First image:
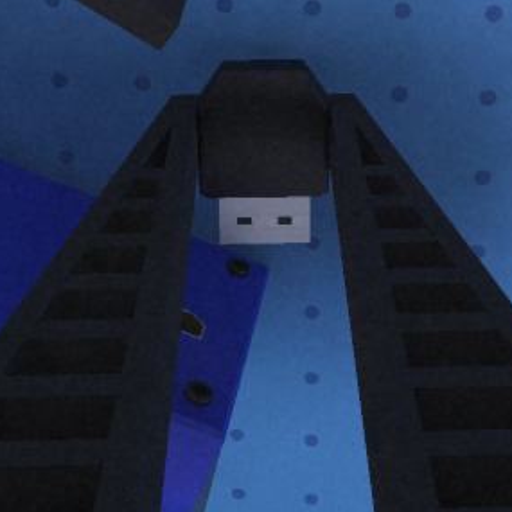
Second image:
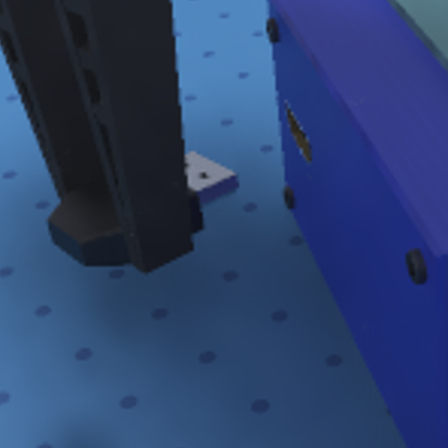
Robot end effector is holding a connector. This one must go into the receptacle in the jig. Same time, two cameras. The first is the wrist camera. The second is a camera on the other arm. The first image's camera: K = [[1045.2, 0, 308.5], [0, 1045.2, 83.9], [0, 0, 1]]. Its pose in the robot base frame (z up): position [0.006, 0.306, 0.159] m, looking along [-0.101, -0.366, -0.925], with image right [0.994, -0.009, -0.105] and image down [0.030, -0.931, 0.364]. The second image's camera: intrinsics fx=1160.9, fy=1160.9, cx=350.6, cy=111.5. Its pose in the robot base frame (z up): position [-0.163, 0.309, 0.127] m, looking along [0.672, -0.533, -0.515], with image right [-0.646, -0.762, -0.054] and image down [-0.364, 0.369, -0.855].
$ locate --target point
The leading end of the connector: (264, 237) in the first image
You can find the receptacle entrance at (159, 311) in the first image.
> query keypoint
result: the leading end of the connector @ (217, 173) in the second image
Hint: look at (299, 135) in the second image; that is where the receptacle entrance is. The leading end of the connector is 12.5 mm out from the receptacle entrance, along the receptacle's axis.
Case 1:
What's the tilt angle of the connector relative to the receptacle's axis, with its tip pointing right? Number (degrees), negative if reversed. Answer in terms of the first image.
+21
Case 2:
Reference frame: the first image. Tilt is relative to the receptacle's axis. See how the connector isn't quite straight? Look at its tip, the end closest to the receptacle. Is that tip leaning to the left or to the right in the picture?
Right
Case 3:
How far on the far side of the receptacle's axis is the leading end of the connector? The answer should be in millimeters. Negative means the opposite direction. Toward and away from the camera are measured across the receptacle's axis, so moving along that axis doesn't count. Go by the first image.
+11
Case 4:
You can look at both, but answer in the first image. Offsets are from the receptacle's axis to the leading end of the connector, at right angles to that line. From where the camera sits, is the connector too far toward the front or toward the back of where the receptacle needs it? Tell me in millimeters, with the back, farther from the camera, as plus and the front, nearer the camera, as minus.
+11 mm
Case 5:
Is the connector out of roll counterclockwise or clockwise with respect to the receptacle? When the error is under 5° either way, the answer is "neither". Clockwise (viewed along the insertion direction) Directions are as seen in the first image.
counterclockwise
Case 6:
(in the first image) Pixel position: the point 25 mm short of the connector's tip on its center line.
(263, 91)
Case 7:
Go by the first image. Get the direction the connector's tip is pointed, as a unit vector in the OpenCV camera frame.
[-0.01, 0.93, 0.38]
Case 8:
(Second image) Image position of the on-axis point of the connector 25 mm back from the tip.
(89, 231)
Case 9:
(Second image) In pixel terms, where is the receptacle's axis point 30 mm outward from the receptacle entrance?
(115, 175)
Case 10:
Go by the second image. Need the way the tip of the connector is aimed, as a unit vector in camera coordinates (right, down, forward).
[0.77, -0.35, 0.53]
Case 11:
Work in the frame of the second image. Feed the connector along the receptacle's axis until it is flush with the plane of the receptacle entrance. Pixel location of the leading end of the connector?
(286, 157)
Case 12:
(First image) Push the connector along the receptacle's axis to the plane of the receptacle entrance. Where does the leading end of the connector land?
(237, 298)
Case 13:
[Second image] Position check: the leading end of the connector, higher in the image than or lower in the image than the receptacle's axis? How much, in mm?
lower, 3 mm
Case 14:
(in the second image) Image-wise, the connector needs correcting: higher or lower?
Higher
